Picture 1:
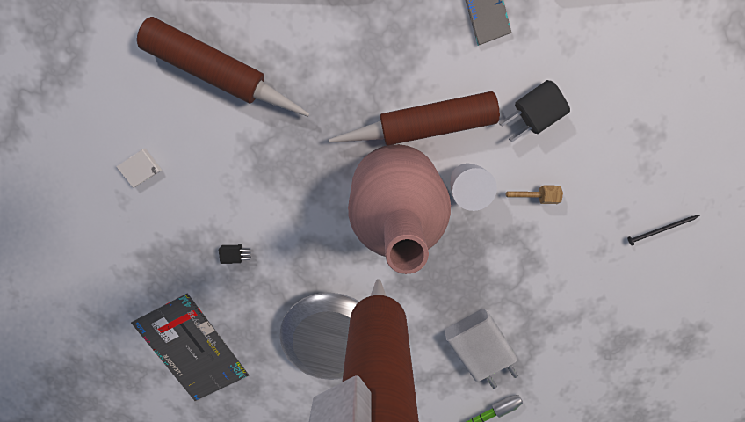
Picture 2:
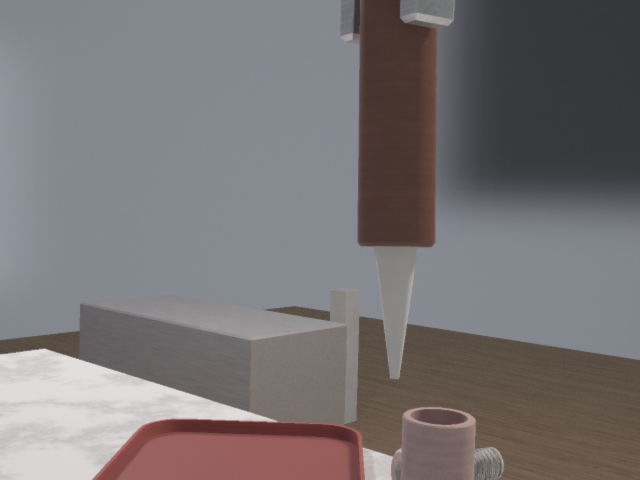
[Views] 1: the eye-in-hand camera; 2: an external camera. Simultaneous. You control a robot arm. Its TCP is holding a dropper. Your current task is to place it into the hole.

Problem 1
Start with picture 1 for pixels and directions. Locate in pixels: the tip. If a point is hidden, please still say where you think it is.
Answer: [378, 281]

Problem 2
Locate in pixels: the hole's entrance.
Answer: [407, 254]

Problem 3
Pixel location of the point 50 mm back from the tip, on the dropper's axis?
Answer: [378, 339]

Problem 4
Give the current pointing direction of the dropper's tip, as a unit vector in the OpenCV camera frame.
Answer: [0.01, -0.25, 0.97]

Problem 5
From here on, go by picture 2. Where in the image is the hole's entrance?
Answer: [438, 416]

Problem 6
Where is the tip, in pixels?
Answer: [394, 378]

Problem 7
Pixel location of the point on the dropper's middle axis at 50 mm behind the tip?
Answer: [396, 194]

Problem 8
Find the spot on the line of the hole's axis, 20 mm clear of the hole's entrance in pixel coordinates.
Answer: [441, 346]

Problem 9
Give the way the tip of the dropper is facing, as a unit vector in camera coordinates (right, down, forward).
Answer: [-0.01, 1.00, -0.02]

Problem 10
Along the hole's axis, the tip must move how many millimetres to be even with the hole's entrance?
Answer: 12.4 mm

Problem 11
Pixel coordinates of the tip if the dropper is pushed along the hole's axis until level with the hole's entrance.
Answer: [393, 422]

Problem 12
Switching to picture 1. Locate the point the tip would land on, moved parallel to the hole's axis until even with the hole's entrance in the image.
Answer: [378, 269]

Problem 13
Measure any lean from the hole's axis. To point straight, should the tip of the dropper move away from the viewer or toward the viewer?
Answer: toward

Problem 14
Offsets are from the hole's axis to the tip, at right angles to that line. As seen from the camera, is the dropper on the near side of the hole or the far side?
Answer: far

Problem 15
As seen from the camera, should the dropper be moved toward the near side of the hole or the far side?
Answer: near

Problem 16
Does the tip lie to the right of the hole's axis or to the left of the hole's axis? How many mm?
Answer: Left, 14.3 mm
